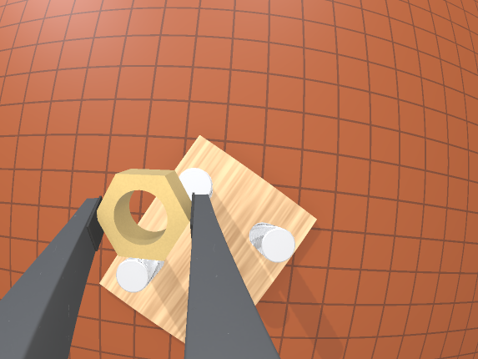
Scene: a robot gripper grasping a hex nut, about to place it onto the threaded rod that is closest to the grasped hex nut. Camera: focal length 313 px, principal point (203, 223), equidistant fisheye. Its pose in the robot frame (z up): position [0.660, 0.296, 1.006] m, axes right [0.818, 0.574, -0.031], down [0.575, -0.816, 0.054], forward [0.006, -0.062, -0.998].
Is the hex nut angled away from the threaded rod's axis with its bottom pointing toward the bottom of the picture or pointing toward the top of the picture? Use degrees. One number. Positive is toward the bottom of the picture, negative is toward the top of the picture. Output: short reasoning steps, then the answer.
Bottom at (152, 207)
10 mm back along its center line: (145, 213)
If it were straight, that would be at (147, 207)
The difference has a component of 5.8 px toward the bottom of the picture
At about 2.59 px/mm, that's 5.8 / 2.59 = 2.2 mm
Its rear end leans asin(2.2 / 10) = 13° that way, so its bottom points toward the top of the picture
Answer: -13
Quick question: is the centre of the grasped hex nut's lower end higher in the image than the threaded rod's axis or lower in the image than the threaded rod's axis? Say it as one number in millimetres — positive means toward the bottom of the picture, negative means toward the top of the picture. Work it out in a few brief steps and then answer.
Bottom at (152, 207), threaded rod at (194, 185)
Gap along the axis ≈ 39.6 mm
Pushed straight on, it lands at (166, 207)
Its miss has a component of 21.7 px toward the bottom of the picture
Scale that way ≈ 1.85 px/mm
Offset = 21.7 / 1.85 = 11.7 mm
Answer: +11.7
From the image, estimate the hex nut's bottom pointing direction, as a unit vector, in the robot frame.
[-0.05, 0.24, -0.97]
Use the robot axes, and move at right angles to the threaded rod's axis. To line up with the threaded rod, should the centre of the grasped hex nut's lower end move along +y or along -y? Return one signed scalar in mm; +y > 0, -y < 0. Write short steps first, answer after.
Move right ≈ 15.0 mm, along [0.82, 0.57, 0.00]
Move toward the bottom of the picture ≈ -11.7 mm, along [0.57, -0.82, 0.00]
y: 15.0 × 0.57 + -11.7 × -0.82 = 18.1 mm
Answer: +18.1
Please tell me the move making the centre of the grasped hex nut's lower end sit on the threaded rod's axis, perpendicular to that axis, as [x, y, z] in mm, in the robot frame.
[5.5, 18.2, 0.0]
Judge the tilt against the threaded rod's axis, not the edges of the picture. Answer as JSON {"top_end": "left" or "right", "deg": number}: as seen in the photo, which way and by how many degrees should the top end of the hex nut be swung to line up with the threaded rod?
{"top_end": "right", "deg": 5}
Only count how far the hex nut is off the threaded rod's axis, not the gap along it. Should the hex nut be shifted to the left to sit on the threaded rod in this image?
No
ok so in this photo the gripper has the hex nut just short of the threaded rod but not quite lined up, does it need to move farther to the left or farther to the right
farther to the right
